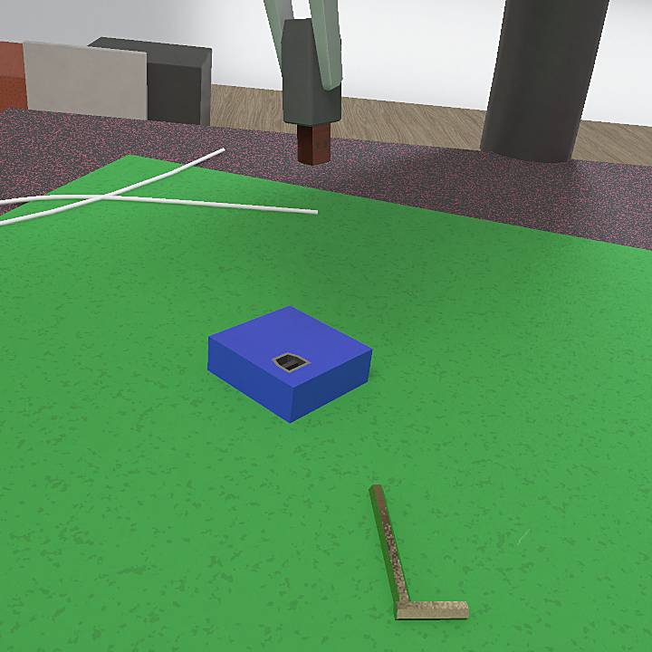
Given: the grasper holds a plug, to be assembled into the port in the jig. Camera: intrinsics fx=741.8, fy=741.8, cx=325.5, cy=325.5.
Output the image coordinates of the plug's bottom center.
[312, 162]

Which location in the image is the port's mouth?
[289, 361]

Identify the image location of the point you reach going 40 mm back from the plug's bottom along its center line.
[311, 19]

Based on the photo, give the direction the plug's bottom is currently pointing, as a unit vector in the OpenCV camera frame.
[0.00, 0.91, 0.42]

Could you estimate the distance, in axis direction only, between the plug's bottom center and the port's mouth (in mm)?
70.5 mm

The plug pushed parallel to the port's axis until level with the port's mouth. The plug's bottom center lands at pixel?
[293, 360]

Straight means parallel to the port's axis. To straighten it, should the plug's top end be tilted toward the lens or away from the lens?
Toward the lens, 3 degrees.

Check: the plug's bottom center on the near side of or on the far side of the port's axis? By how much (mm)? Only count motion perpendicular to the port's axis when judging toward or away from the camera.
Far side, 0.9 mm

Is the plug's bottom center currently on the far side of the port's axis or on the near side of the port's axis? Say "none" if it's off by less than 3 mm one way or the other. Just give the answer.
none

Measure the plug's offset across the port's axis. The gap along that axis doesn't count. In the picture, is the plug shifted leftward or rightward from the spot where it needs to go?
It's shifted rightward.

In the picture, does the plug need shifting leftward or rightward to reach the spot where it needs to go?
It needs shifting leftward.

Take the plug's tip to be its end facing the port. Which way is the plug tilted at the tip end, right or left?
Right

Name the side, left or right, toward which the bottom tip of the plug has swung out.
right
